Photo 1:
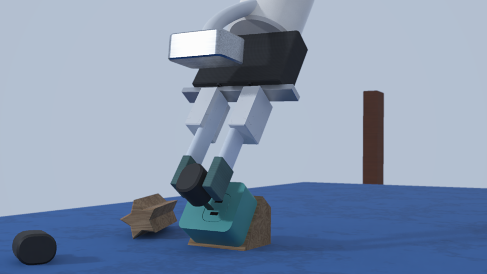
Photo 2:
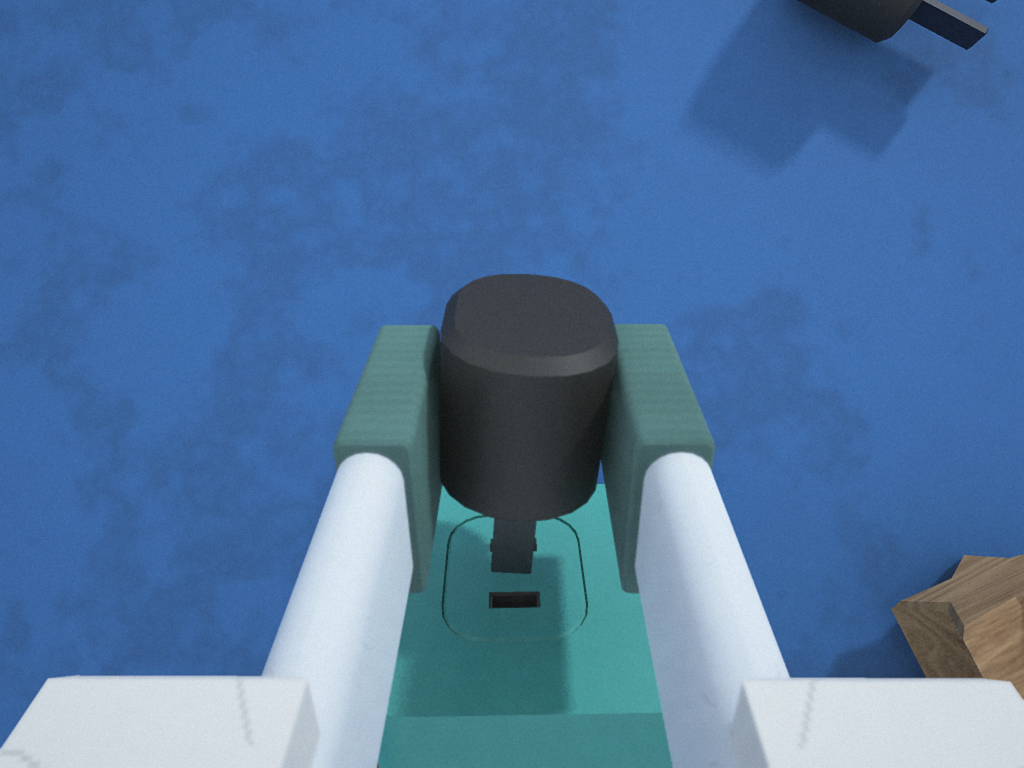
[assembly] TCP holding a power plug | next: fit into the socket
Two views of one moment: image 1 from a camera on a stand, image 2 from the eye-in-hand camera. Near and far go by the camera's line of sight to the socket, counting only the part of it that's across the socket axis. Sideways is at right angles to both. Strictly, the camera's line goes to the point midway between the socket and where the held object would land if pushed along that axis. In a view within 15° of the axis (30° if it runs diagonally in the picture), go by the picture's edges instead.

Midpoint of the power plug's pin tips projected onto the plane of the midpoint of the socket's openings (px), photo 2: (511, 571)
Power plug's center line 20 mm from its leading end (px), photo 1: (201, 190)
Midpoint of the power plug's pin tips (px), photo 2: (511, 542)
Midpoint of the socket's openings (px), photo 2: (514, 571)
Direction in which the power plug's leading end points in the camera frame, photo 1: [0.47, 0.61, 0.64]
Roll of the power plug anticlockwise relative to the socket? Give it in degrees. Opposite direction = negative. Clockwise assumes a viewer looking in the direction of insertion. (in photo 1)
-1.4
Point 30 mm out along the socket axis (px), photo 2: (512, 422)
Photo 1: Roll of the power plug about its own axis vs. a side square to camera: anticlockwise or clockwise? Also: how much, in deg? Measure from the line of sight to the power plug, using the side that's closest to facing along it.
33.5° anticlockwise
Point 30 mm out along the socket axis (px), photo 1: (200, 188)
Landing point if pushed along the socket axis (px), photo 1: (216, 207)
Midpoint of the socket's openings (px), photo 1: (216, 207)
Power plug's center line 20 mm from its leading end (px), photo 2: (519, 444)
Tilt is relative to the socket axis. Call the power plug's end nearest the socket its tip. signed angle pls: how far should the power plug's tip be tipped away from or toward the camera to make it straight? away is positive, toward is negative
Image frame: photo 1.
+3.9°
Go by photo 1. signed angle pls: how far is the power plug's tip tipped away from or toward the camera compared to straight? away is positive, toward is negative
-3.9°
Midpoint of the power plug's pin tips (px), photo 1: (213, 203)
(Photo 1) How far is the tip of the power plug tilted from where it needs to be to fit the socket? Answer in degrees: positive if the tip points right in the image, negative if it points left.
+1.7°
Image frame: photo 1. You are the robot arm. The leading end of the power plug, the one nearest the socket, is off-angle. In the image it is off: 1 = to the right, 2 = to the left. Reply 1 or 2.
1
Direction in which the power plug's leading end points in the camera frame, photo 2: [-0.06, 0.86, 0.51]
